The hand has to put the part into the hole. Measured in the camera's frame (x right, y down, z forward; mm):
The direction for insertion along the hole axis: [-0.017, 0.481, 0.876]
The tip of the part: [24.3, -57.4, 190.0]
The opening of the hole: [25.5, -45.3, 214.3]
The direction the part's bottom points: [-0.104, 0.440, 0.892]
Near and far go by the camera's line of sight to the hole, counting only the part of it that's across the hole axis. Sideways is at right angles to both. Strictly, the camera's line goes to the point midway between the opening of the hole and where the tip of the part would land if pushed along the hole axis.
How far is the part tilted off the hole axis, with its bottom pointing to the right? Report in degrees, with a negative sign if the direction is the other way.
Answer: -5

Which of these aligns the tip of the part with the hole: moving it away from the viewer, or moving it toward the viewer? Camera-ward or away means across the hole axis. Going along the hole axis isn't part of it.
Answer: Away

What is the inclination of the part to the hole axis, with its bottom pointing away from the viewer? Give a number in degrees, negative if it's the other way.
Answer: 2

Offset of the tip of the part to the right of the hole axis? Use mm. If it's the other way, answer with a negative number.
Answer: -1
